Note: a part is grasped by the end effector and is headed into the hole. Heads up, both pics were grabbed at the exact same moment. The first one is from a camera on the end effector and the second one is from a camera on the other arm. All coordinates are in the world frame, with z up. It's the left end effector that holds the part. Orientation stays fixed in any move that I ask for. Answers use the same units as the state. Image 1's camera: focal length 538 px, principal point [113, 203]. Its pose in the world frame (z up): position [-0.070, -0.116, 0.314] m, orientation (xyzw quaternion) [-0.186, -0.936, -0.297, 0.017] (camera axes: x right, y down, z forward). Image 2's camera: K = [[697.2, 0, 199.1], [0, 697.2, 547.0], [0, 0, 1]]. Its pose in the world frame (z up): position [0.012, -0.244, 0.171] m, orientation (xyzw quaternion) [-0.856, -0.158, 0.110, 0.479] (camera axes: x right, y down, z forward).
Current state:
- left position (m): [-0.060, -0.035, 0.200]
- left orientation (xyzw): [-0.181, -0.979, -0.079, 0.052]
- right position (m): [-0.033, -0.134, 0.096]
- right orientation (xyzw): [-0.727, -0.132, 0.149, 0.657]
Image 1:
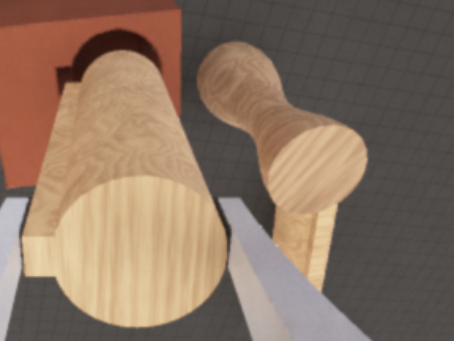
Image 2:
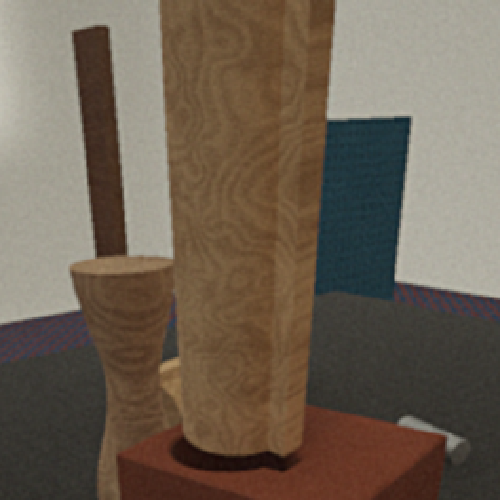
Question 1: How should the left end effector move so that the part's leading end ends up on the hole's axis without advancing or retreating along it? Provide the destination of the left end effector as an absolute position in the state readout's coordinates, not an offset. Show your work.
Now at [-0.060, -0.035, 0.200]
Move by [-0.001, -0.007, 0.000]
x: -0.060 - 0.001 = -0.061
y: -0.035 - 0.007 = -0.042
z: 0.200 + 0.000 = 0.200
So: [-0.061, -0.042, 0.200]

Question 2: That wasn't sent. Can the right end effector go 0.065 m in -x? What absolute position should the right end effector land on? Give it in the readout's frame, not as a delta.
[-0.098, -0.134, 0.096]

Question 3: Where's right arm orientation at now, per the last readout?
[-0.727, -0.132, 0.149, 0.657]
